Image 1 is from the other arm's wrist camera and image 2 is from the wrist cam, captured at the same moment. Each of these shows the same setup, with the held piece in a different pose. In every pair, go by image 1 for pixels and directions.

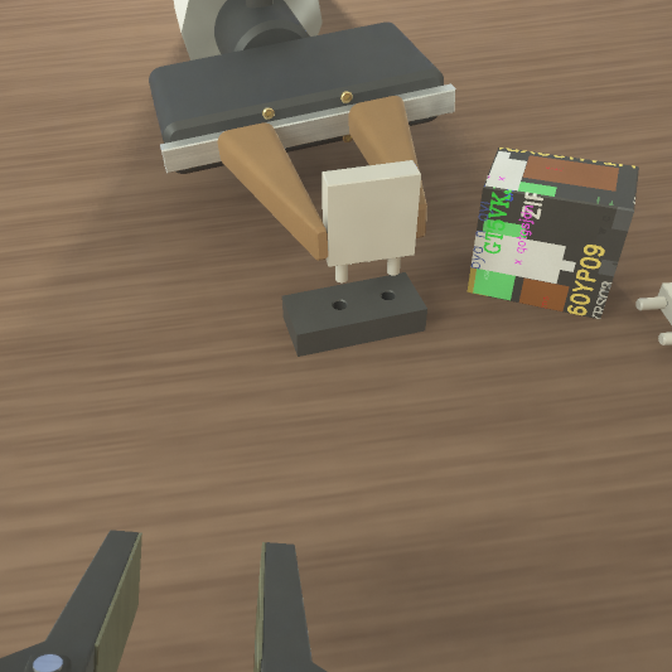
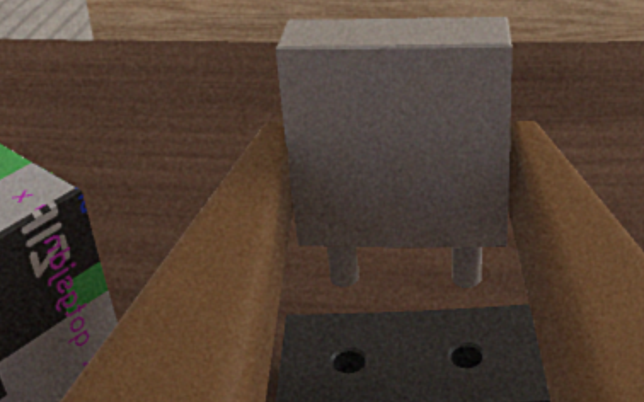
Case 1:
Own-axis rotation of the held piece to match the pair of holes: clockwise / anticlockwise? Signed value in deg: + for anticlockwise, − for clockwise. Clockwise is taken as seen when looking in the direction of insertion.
4

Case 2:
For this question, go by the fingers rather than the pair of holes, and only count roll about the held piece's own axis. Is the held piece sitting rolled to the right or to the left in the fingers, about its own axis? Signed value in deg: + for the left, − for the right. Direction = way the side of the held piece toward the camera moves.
4

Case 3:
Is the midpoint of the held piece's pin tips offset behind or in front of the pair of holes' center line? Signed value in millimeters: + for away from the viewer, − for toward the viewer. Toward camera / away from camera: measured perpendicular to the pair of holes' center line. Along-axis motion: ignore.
-3.3

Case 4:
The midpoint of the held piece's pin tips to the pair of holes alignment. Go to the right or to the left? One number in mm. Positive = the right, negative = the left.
-1.0
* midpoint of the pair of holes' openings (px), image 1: (363, 299)

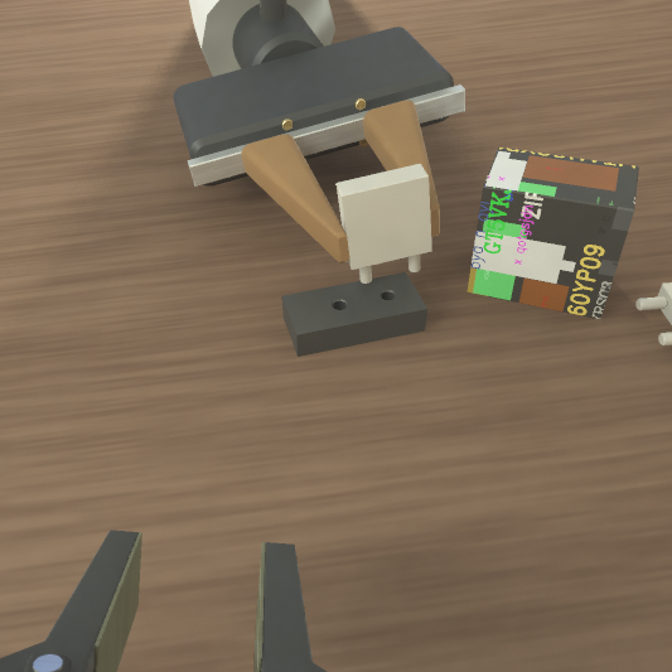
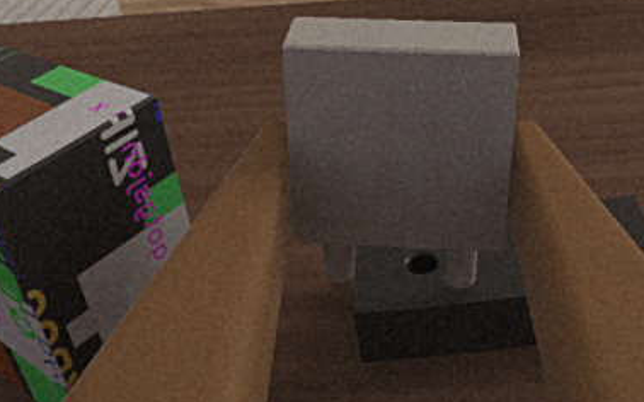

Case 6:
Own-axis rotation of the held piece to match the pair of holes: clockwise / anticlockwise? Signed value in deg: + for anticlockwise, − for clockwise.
5

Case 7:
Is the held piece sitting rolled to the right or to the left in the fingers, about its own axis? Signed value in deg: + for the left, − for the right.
5

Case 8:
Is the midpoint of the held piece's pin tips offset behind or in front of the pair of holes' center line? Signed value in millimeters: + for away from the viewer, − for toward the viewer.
11.8

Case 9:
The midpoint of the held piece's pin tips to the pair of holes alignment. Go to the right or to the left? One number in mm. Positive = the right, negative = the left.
-9.8
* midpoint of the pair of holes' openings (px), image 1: (363, 299)
